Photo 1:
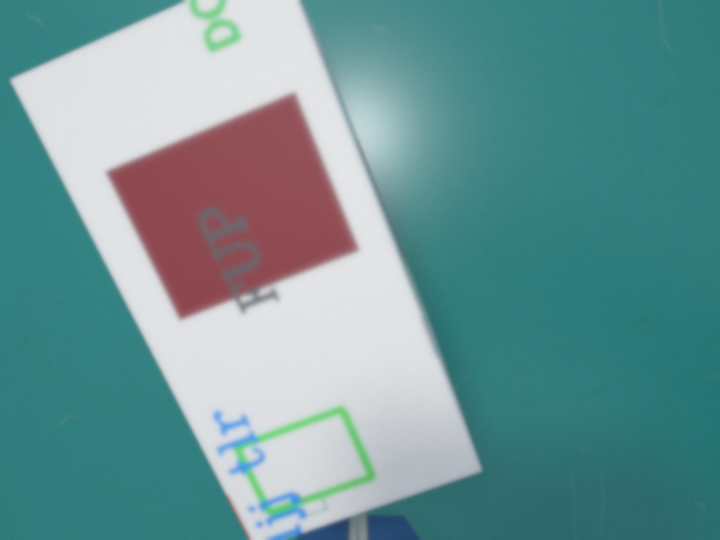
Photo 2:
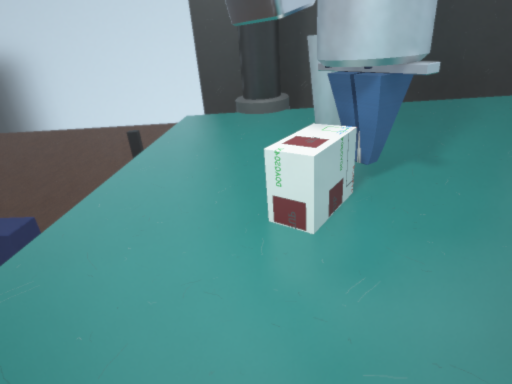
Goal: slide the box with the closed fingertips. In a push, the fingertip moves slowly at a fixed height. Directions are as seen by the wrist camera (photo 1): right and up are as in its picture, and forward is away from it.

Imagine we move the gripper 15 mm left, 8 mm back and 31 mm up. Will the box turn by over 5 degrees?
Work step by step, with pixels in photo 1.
The push goes from (358, 533) to (275, 384).
In photo 1, it goes mostly up.
The center of mass is at (290, 248). Projected to the push's height, it's at (297, 235).
The push's line passes left of the center of mass.
Pushing up, left of the center of mass, turns it clockwise.
Answer: Yes.
